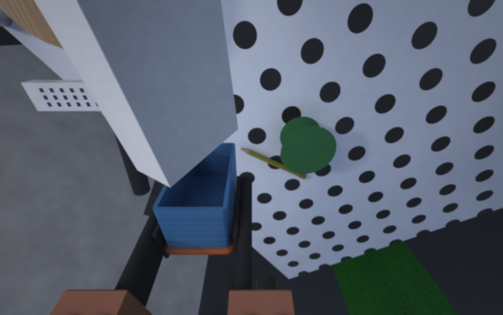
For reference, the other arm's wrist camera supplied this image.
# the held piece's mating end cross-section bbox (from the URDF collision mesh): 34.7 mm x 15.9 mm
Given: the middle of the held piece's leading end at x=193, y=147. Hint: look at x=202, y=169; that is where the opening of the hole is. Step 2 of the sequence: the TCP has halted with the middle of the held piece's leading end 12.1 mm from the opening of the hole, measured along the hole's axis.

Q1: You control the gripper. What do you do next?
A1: Swing the held piece's rear end 6° to the right and 4° further from the camera, pivoting on its tip. Twist it 32° anticlockwise, as seen from its rear end. Shift the held piece 3 mm further from the camera. Then push it straight in.

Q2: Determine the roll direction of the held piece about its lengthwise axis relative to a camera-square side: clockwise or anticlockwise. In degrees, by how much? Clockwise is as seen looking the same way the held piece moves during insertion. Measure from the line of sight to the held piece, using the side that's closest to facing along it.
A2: anticlockwise, 36°

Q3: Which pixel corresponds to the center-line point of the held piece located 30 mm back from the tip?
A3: x=163, y=57

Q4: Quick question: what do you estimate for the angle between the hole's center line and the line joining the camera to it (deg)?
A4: 54°

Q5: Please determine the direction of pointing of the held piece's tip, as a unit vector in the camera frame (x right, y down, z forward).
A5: [0.07, 0.77, 0.64]

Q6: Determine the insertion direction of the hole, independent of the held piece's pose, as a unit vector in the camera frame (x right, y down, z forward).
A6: [0.00, 0.83, 0.56]

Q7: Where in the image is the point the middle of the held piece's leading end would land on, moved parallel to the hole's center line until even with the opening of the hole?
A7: x=198, y=174

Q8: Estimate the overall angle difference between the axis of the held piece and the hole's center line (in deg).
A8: 7°
